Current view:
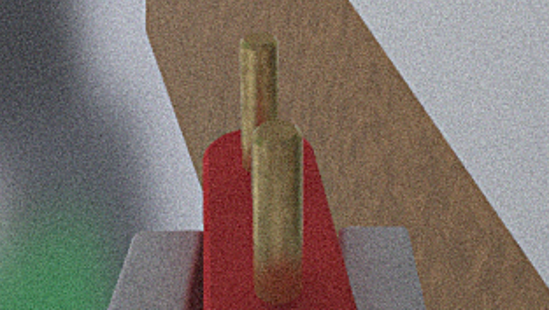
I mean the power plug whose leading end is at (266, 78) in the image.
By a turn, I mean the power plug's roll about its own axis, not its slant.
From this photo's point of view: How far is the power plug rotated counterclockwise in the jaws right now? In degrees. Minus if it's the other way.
8

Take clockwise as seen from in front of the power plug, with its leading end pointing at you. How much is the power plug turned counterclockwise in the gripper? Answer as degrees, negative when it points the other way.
8

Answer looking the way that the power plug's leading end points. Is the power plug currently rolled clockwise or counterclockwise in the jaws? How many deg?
clockwise, 8°
